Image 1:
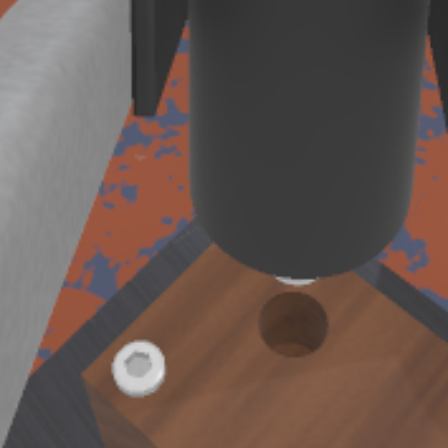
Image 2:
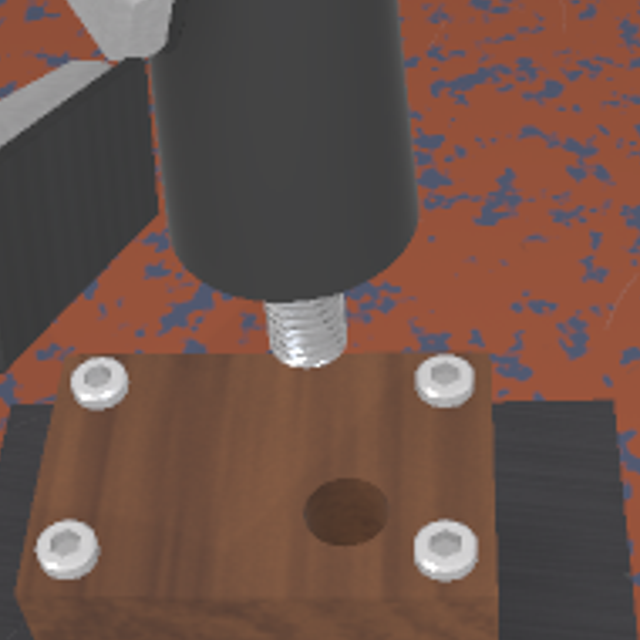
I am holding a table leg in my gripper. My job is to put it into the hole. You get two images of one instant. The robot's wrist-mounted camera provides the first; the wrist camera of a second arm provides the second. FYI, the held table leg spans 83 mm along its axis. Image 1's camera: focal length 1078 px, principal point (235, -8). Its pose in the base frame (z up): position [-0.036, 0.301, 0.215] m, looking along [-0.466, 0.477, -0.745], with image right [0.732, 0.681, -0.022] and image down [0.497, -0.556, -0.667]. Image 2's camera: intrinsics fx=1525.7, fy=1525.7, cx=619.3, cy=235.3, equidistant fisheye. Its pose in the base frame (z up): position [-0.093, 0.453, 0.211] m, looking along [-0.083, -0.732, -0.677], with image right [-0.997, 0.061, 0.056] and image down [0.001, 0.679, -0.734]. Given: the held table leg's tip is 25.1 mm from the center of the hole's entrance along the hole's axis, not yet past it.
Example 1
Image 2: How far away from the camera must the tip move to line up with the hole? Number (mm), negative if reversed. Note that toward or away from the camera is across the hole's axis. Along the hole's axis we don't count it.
-2.7
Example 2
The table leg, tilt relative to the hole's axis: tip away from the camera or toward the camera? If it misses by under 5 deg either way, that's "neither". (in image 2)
neither
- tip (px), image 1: (296, 256)
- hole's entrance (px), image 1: (293, 323)
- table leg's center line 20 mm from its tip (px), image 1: (300, 162)
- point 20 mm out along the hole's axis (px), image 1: (296, 252)
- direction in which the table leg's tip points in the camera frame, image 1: [0.02, 0.67, 0.74]
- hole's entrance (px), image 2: (346, 511)
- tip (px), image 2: (309, 341)
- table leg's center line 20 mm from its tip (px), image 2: (290, 189)
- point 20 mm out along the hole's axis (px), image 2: (331, 392)
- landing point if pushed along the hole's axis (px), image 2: (329, 494)
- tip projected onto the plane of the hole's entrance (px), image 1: (293, 345)
